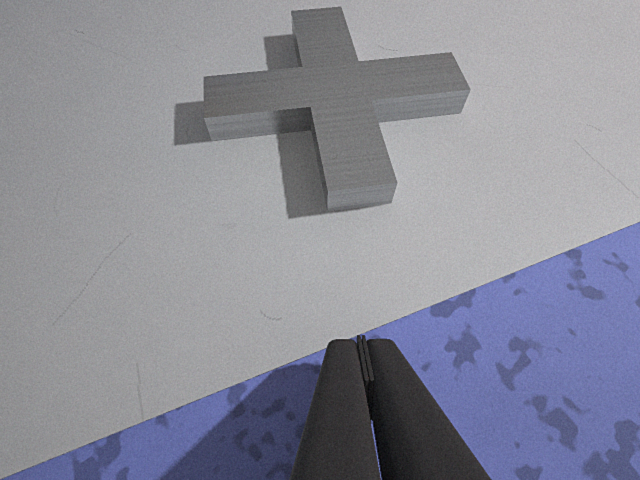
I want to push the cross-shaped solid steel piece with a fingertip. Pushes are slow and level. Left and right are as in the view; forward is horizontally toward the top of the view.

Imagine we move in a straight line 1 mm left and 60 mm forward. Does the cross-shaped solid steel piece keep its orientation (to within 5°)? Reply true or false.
true
